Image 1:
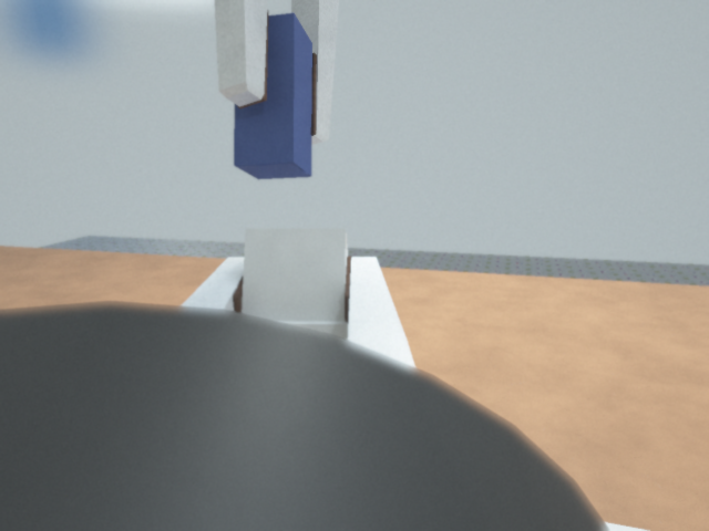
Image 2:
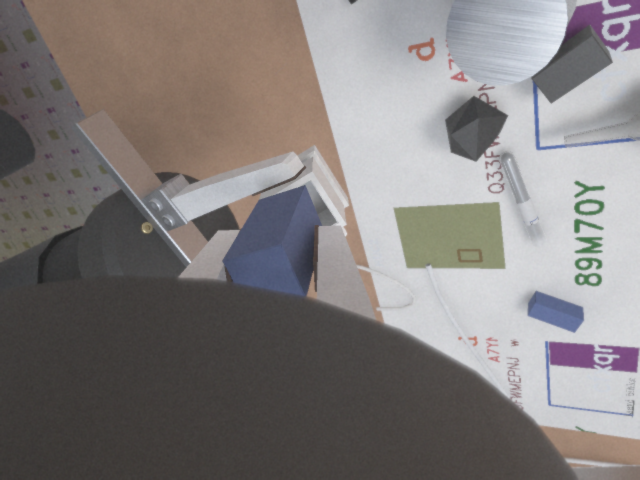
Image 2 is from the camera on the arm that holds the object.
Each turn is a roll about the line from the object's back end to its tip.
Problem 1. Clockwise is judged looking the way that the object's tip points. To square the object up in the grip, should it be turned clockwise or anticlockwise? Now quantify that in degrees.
clockwise, 18.1°
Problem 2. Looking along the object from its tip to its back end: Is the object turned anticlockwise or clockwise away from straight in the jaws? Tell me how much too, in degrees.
clockwise, 18.1°
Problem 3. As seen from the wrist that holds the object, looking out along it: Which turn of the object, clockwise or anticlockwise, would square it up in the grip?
clockwise
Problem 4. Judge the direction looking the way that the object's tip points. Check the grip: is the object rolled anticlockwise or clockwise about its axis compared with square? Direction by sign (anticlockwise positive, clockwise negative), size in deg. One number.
+18.1
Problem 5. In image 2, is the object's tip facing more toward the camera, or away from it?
away
